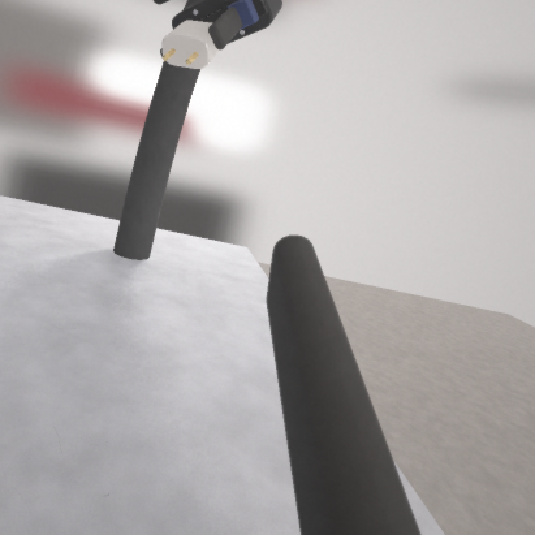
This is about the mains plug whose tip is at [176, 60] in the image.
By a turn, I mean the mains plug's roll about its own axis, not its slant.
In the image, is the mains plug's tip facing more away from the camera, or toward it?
Toward

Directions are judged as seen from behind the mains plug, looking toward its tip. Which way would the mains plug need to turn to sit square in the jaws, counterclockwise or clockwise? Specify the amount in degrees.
Clockwise, 29°

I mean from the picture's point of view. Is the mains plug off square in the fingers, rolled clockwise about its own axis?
Yes
